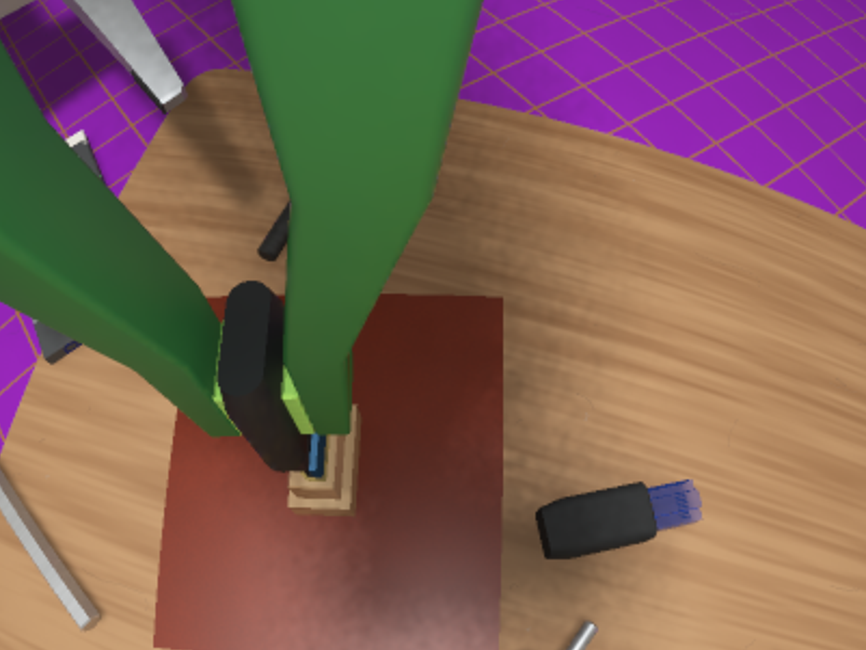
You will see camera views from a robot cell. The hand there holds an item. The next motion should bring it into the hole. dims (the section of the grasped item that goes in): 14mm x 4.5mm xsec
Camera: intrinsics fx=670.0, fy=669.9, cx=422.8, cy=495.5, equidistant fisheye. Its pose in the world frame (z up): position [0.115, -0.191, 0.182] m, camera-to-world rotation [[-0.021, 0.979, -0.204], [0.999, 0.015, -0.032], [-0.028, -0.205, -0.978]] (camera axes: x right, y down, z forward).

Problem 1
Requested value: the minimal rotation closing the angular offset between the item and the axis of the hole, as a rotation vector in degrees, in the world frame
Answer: [2, 1, 0]
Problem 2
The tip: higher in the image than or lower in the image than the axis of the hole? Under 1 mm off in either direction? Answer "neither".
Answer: Lower
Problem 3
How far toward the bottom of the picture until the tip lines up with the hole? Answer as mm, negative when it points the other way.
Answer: -3
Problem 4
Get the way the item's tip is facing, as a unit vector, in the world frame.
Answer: [0.03, -0.03, -1.00]
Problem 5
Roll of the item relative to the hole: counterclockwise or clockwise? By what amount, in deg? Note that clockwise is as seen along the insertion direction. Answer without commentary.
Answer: 2° counterclockwise
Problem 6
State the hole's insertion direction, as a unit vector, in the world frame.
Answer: [0.00, 0.00, -1.00]
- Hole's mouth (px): (313, 442)
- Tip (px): (297, 432)
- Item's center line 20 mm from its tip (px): (273, 388)
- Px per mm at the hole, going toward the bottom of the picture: 4.9
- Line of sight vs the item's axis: 21°
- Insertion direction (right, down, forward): [0.03, 0.20, 0.98]
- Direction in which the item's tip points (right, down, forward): [0.00, 0.23, 0.97]
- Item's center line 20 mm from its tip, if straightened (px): (268, 392)
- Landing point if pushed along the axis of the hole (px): (314, 457)
